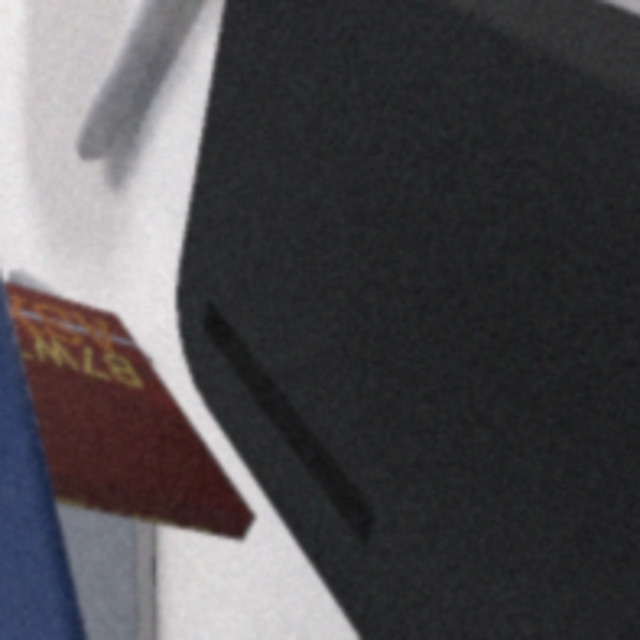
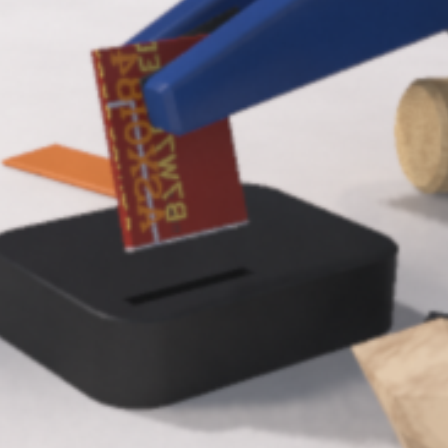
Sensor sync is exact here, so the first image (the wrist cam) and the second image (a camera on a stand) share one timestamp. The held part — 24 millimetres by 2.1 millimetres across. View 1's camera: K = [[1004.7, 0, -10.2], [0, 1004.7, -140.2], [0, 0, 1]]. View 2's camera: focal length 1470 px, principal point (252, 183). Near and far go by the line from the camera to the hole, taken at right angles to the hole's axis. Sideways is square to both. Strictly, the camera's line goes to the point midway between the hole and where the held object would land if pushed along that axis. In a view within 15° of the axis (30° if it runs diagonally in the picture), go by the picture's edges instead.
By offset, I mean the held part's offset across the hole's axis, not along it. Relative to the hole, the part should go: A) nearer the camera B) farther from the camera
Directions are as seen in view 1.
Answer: A
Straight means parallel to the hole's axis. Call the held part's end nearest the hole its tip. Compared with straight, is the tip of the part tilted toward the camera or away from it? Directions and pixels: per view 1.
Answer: The tip is tilted 14° away from the camera.
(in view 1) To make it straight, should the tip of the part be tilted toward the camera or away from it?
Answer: The tip should be tilted 14° toward the camera.
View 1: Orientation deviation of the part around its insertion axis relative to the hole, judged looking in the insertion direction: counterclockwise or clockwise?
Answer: counterclockwise
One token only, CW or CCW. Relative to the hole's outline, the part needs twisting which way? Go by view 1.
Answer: CW
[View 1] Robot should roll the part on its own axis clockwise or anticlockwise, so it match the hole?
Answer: clockwise
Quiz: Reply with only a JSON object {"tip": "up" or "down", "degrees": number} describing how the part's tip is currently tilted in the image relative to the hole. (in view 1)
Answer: {"tip": "down", "degrees": 14}
